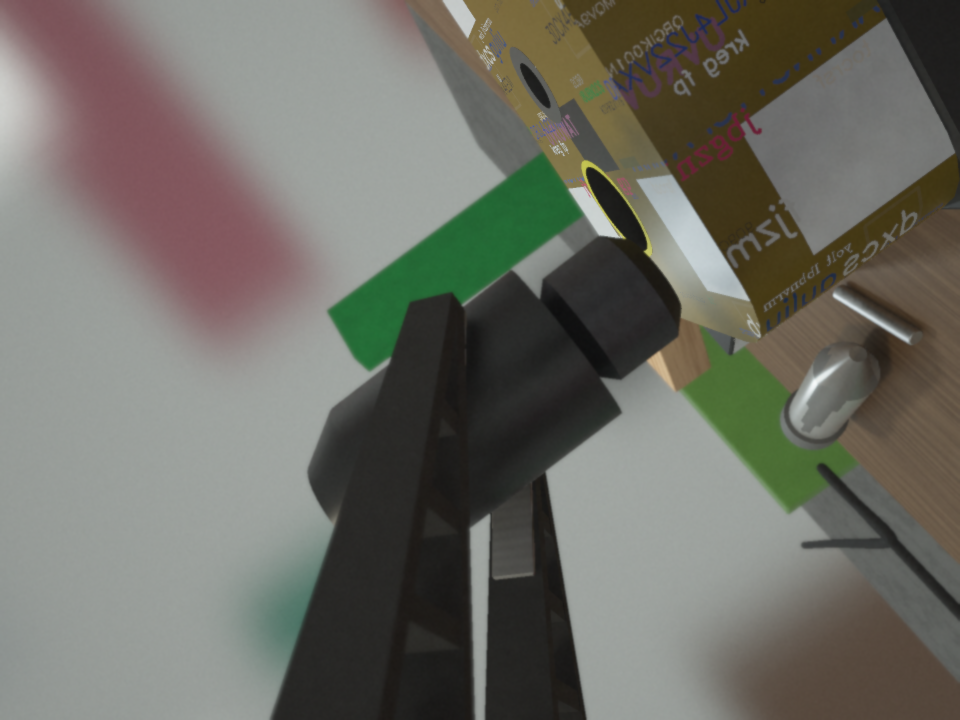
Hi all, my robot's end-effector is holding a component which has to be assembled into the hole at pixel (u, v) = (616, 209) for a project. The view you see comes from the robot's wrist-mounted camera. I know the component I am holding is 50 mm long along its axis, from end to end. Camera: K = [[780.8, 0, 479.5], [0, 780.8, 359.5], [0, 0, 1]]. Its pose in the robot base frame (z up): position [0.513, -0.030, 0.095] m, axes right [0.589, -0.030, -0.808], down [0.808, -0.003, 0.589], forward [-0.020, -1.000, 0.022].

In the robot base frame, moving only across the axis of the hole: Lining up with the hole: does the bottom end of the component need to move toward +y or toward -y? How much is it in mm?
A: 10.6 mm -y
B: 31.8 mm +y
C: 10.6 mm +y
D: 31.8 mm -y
D

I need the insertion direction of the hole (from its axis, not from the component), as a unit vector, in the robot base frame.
[0.00, 0.00, -1.00]

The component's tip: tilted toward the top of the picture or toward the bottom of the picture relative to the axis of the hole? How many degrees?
up, 1°

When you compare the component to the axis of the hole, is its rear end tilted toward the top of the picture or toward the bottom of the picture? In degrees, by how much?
down, 1°

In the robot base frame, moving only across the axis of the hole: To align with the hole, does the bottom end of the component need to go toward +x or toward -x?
-x

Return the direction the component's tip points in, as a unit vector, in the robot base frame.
[-0.02, 0.02, -1.00]

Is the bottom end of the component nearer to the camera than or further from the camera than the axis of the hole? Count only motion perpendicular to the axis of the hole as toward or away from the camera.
nearer

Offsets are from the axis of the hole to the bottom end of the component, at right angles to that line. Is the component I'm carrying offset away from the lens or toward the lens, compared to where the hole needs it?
It's offset toward the lens.

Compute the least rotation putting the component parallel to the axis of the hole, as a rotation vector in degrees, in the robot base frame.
[-1, -1, 0]

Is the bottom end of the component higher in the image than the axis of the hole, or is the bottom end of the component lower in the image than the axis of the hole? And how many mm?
lower, 10.9 mm

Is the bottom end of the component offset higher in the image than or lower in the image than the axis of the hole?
lower

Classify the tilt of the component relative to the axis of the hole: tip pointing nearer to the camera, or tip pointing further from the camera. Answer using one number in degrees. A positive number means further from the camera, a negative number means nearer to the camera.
-1
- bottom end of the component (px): [652, 274]
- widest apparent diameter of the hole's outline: 102 px
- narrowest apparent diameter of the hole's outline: 24 px
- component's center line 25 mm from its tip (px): [498, 392]
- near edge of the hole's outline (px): [625, 200]
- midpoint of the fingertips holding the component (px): [479, 363]
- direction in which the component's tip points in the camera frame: [0.79, -0.61, -0.04]
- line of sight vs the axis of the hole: 77°
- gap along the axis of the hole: 8.6 mm
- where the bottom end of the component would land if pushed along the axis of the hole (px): [707, 235]
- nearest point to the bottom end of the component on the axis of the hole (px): [575, 239]
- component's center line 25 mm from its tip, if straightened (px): [495, 389]
